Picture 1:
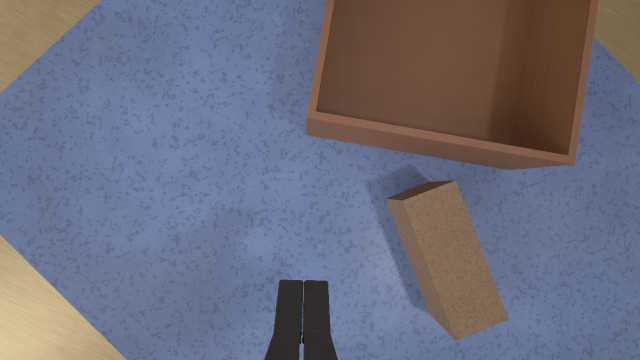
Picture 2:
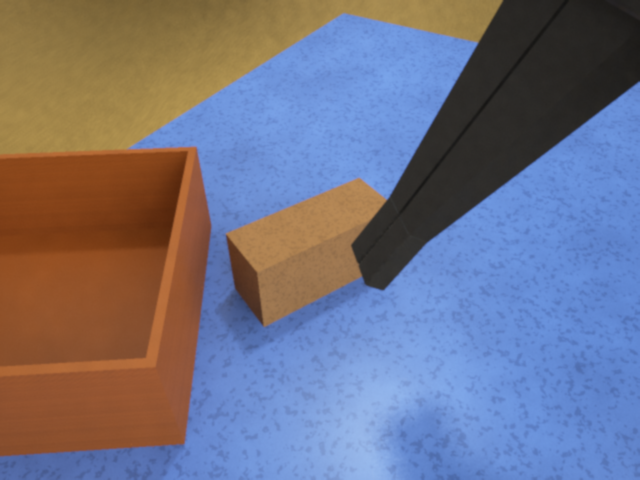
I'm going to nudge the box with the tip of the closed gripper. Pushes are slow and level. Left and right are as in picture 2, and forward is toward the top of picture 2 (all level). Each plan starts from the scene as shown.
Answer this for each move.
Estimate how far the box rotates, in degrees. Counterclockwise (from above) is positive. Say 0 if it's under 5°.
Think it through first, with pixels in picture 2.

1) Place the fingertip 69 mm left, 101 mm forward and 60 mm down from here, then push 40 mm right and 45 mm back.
Center of mass: (313, 248)
Path: (220, 210) to (291, 269)
Looking along the push, its line passes 25 mm right of the center of mass.
Pushing on the right turns it counterclockwise.
Answer: 47

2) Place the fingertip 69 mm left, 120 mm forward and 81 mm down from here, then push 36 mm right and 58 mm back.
Center of mass: (313, 248)
Path: (230, 217) to (285, 290)
Looking along the push, its line passes 23 mm right of the center of mass.
Pushing on the right turns it counterclockwise.
Answer: 44
